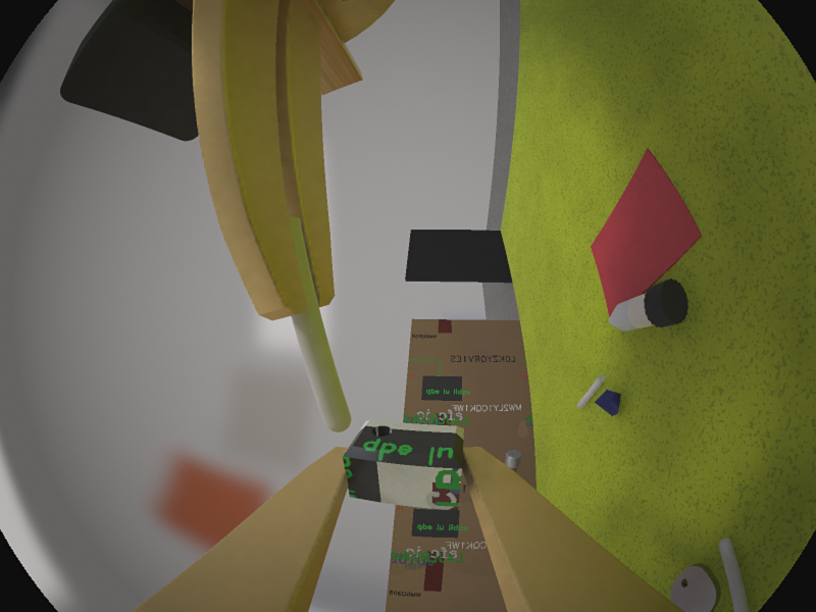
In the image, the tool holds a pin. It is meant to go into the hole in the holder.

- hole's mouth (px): (381, 430)
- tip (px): (341, 430)
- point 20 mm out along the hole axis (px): (377, 357)
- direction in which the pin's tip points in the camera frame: [0.23, 0.97, 0.09]
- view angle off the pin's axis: 65°
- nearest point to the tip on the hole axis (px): (378, 386)
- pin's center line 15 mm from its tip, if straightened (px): (332, 350)
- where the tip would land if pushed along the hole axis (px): (349, 482)
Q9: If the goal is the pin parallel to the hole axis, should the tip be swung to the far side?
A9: yes
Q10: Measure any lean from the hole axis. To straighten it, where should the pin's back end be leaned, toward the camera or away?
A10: It should be leaned toward the camera.
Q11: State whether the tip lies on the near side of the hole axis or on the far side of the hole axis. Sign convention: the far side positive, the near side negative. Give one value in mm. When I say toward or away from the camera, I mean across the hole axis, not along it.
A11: -19.0
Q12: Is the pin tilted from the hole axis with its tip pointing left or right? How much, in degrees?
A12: right, 11°
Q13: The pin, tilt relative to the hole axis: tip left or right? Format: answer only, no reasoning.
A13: right
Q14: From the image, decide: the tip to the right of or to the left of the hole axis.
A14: left
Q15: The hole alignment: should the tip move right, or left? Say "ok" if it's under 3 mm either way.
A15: right
